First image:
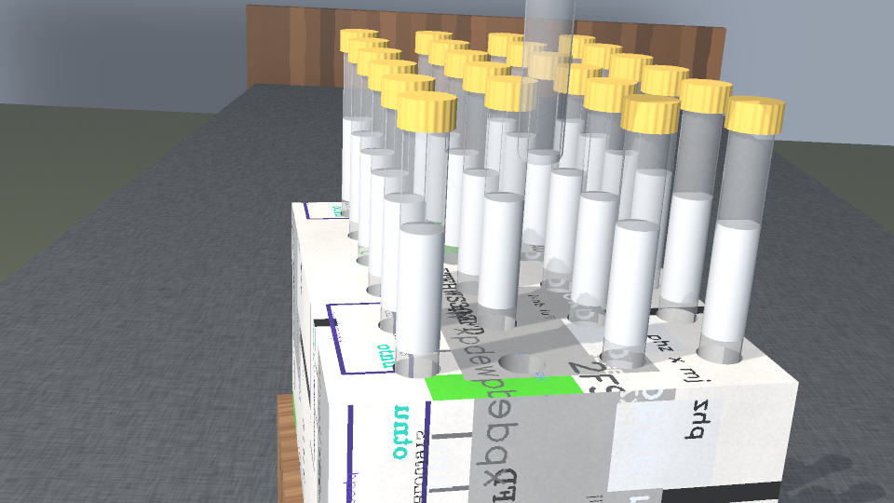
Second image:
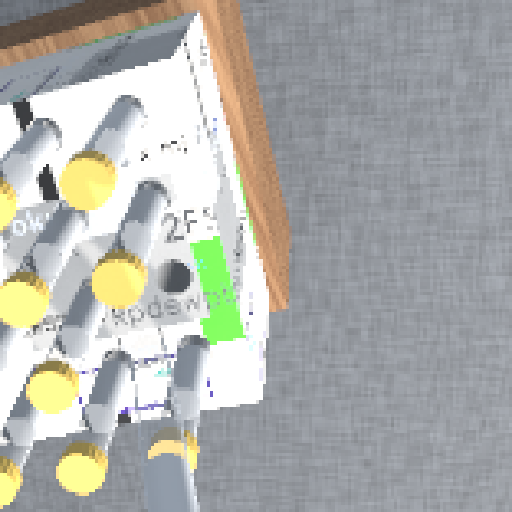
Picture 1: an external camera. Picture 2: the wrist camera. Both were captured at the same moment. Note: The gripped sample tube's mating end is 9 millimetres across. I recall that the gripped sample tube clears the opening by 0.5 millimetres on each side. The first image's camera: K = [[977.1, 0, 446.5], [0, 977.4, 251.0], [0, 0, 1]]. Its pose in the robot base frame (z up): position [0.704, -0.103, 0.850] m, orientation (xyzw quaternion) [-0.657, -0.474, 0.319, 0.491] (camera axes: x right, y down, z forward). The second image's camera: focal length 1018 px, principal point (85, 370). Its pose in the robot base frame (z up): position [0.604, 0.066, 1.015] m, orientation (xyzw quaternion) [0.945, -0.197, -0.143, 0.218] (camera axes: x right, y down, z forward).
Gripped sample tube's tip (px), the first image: (539, 156)
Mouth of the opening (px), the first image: (522, 363)
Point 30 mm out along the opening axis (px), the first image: (532, 226)
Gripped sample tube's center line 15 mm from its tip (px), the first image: (545, 83)
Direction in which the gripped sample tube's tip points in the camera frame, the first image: [-0.02, 0.87, 0.50]
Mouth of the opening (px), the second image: (173, 277)
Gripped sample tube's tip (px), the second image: (148, 350)
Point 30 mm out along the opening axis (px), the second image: (159, 325)
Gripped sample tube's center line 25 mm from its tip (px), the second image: (156, 405)
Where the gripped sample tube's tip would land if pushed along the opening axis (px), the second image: (169, 275)
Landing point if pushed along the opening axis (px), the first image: (523, 361)
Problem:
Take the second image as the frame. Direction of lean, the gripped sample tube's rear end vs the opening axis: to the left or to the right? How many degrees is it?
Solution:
Right, 11.5 degrees
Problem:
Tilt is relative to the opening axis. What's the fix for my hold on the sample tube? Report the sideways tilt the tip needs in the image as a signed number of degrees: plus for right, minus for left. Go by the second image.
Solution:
11.5°
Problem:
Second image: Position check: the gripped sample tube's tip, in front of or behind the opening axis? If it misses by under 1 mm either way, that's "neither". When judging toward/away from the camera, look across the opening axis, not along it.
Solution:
neither
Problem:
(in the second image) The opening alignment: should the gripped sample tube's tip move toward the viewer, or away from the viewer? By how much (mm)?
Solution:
Away, 0.1 mm
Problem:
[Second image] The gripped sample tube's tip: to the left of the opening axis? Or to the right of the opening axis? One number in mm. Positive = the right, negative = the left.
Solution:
-1.0
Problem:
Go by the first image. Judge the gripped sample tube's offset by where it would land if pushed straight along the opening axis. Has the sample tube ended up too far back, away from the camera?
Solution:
Yes
